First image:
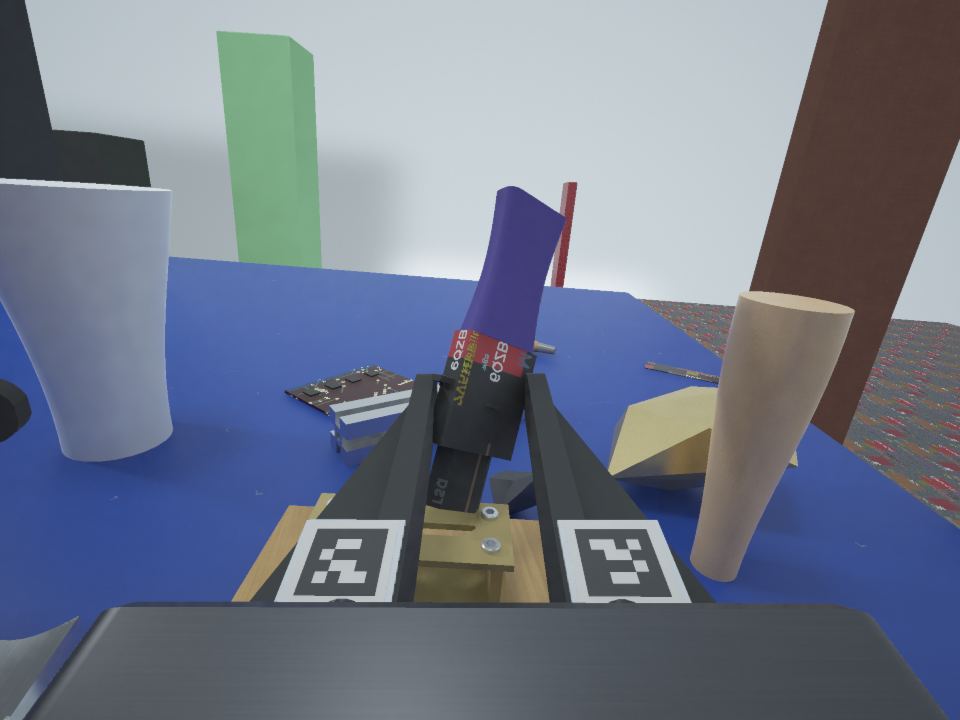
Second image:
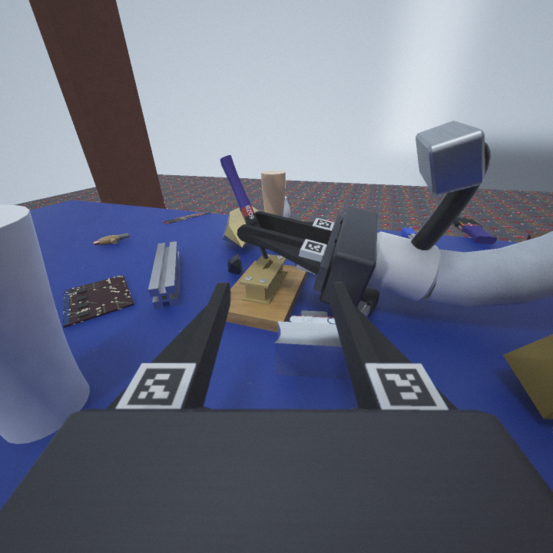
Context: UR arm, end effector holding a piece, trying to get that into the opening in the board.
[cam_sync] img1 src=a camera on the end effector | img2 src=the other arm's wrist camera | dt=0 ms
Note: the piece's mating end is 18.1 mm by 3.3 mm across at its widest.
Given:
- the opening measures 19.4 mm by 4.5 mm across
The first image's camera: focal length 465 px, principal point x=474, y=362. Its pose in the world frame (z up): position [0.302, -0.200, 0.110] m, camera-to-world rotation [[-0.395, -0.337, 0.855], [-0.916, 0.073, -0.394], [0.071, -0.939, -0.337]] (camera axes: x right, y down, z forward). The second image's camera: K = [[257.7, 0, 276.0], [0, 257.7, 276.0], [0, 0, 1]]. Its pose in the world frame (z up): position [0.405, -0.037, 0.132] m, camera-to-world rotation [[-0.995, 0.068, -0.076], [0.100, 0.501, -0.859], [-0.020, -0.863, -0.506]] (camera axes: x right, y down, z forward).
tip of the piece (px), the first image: x=453, y=509
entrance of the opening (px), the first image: x=438, y=529
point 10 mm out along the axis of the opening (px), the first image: x=440, y=496
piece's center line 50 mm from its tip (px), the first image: x=500, y=329
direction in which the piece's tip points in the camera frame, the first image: [-0.25, 0.96, -0.12]
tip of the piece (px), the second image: x=266, y=258
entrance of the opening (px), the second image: x=268, y=264
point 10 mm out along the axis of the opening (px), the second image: x=268, y=253
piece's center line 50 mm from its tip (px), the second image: x=243, y=203
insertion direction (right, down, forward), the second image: [0.02, 0.86, 0.51]
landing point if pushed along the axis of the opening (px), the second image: x=266, y=262
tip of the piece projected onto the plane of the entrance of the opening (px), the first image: x=453, y=521

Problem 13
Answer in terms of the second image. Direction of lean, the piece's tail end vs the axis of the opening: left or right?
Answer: left

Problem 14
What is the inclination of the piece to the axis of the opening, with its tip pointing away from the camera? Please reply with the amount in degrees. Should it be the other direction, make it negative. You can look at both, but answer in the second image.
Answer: -20.7

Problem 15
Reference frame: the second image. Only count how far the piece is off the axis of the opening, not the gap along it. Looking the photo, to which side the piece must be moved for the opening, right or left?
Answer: Right

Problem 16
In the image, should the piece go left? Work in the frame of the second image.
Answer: No

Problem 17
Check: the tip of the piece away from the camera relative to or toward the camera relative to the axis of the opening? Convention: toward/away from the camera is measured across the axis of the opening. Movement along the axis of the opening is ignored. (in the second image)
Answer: away

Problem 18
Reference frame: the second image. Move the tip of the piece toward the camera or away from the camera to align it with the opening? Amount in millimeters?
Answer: toward, 4.5 mm

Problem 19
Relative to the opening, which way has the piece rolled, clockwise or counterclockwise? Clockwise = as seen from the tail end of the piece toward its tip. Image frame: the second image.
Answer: counterclockwise

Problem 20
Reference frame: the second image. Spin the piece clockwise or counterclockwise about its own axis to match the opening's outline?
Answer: clockwise
